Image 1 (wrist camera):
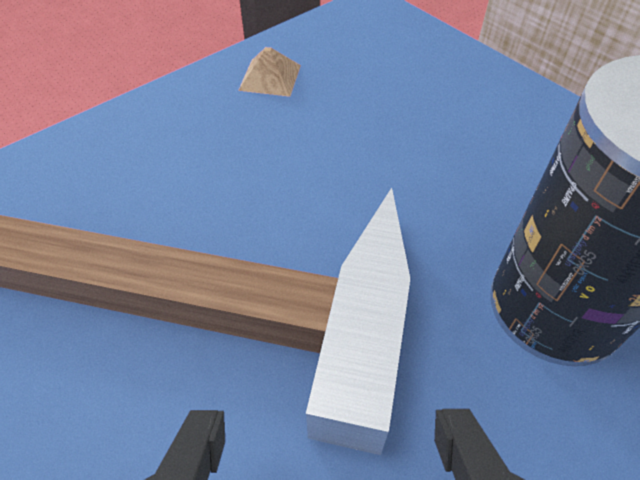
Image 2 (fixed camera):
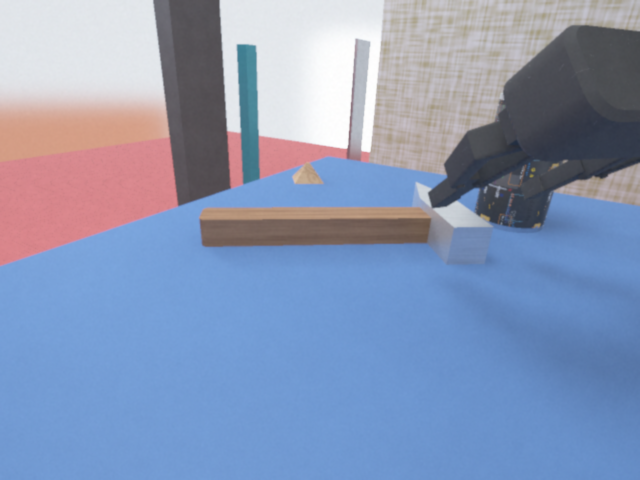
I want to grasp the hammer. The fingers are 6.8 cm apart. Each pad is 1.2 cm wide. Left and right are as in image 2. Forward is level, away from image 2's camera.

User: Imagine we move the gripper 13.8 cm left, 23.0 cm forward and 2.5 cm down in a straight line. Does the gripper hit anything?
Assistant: No
